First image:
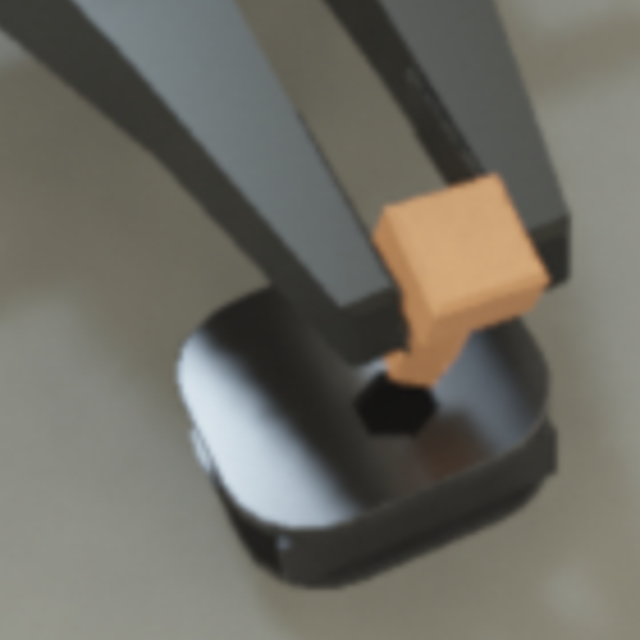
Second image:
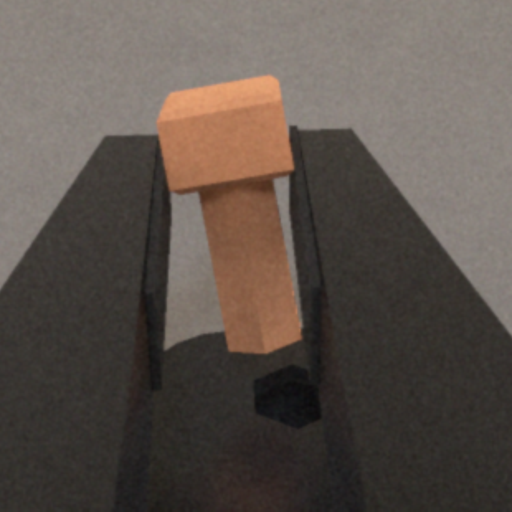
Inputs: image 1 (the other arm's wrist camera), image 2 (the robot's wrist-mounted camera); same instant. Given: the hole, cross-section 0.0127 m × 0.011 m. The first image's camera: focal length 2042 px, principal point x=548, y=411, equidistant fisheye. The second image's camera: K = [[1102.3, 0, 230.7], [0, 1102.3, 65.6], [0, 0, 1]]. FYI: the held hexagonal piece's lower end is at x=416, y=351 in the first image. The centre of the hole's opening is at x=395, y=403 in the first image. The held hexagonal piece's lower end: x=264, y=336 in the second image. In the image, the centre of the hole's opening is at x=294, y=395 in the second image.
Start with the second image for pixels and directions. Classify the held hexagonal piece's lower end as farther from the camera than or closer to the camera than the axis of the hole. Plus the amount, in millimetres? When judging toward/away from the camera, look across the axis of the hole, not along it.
0 mm
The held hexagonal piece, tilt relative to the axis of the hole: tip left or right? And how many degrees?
10° right
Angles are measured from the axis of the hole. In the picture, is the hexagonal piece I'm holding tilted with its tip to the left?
No
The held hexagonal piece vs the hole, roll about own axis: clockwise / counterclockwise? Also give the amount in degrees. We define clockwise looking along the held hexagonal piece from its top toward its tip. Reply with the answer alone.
0°
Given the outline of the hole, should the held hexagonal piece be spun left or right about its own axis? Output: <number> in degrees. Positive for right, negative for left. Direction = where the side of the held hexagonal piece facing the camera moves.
0
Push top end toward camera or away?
toward
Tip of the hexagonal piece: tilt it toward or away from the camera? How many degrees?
Away, 16°
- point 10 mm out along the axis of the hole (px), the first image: x=390, y=362
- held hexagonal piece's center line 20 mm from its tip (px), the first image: x=446, y=287
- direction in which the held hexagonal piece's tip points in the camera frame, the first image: [-0.25, 0.38, 0.89]
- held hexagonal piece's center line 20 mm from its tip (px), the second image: x=237, y=190
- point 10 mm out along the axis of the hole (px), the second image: x=294, y=335
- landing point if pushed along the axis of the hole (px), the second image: x=265, y=396
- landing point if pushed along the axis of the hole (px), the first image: x=421, y=393
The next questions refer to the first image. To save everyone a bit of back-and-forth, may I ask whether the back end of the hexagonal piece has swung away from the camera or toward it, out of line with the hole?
Toward
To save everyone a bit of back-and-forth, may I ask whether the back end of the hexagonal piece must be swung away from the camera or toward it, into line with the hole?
Away
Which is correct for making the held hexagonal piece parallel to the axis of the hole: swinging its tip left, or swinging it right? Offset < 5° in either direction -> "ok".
right
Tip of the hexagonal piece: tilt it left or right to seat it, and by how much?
Right by 13°
